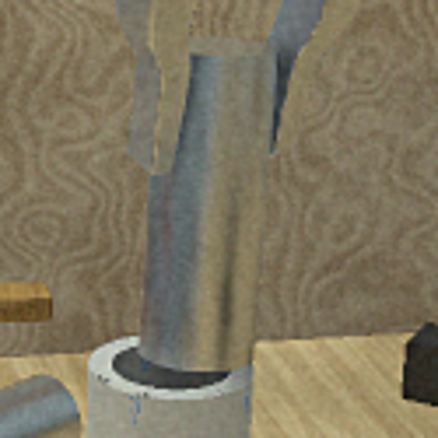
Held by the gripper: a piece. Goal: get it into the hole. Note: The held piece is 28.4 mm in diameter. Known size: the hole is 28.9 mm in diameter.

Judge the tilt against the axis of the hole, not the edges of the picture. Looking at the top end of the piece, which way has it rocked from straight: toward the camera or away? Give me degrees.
Away from the camera, 4.0°
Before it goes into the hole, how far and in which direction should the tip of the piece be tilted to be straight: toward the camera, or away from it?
4.0° away from the camera
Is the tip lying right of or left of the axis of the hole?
Right
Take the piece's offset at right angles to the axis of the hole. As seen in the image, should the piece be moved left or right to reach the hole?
Left
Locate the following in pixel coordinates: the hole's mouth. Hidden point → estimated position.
[171, 365]
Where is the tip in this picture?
[195, 352]
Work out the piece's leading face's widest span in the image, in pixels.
117 px
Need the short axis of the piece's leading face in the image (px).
37 px
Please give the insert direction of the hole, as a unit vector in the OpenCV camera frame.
[-0.01, 0.94, 0.34]
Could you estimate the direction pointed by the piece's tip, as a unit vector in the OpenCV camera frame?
[-0.04, 0.96, 0.28]
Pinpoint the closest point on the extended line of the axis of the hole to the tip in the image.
[171, 361]
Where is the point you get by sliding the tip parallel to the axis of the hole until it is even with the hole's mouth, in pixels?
[195, 356]
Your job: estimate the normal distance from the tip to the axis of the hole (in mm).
8.4 mm
